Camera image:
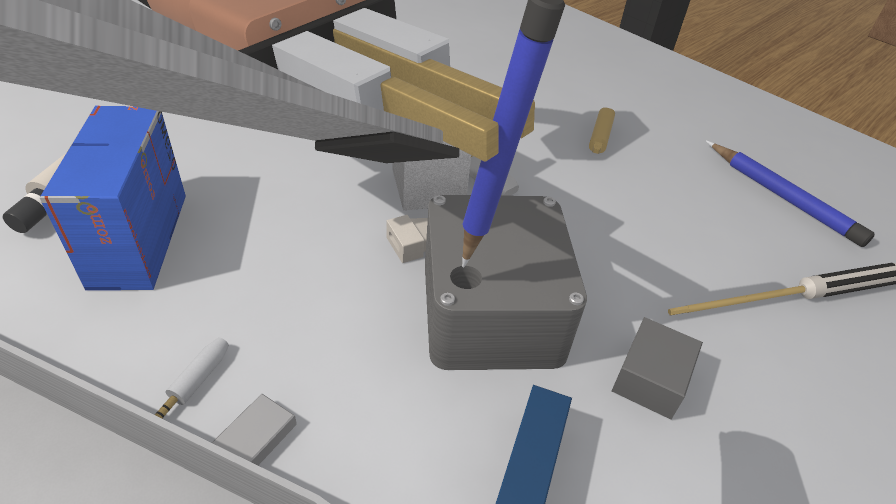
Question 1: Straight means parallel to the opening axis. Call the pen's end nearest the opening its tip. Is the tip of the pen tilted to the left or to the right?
The tip is tilted to the left.
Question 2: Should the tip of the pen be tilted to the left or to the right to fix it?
The tip should be tilted to the right.
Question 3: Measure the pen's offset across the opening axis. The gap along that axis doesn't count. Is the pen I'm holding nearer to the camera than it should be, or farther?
It's nearer than it should be.
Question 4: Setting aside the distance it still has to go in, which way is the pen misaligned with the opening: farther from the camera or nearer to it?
Nearer
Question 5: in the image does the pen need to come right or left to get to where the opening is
right
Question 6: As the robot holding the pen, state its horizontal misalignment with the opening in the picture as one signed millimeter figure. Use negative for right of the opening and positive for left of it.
+1.7 mm
